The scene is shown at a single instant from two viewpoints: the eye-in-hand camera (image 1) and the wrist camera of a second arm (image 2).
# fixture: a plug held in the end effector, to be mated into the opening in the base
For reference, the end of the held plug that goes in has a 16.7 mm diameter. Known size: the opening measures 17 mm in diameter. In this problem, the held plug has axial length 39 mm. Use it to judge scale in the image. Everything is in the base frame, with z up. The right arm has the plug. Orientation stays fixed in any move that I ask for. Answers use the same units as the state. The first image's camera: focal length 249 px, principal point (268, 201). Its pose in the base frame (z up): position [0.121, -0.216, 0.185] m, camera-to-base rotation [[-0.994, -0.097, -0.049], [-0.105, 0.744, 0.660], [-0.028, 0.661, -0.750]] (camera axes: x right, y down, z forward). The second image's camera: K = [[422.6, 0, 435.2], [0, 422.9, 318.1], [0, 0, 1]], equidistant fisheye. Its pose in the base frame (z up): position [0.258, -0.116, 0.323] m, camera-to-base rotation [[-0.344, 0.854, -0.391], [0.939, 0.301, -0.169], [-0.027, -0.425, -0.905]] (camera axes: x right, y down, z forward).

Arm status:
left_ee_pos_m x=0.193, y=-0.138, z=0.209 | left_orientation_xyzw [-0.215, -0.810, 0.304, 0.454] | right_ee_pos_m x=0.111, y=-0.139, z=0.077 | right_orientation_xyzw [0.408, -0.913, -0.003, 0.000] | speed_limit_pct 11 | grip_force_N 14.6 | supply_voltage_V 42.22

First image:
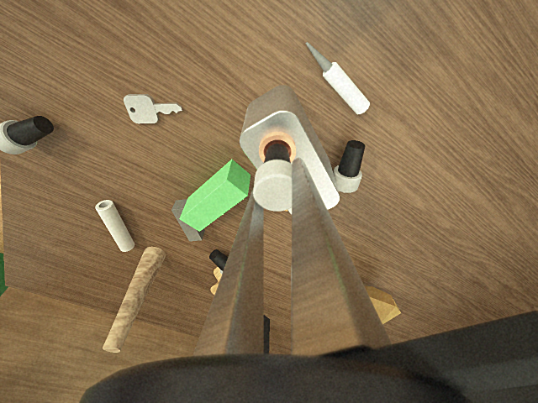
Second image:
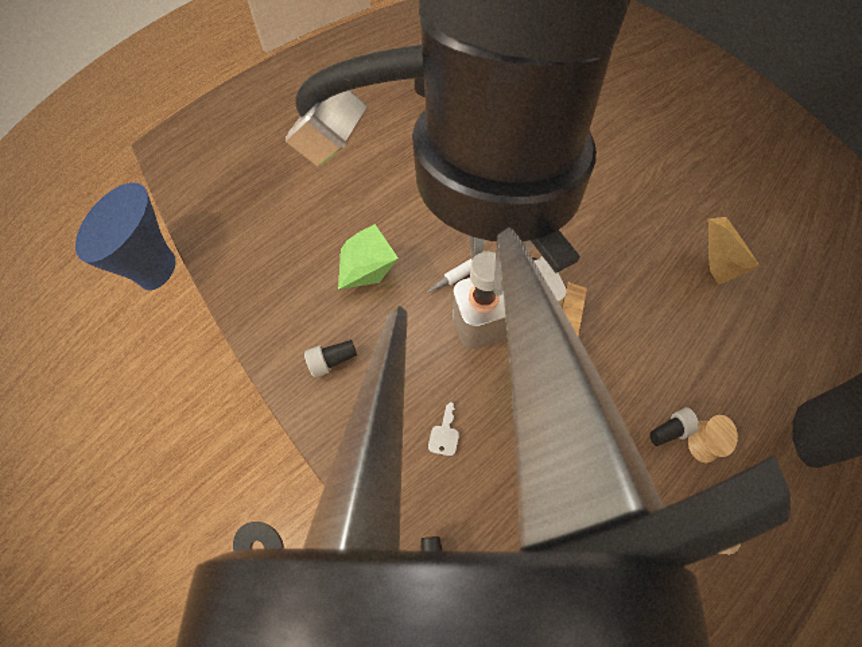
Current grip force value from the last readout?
14.6 N

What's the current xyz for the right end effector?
x=0.111, y=-0.139, z=0.077

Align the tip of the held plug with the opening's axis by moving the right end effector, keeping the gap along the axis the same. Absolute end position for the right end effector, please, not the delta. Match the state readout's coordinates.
x=0.111, y=-0.139, z=0.077

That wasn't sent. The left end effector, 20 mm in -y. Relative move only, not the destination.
x=0.000, y=-0.020, z=0.000
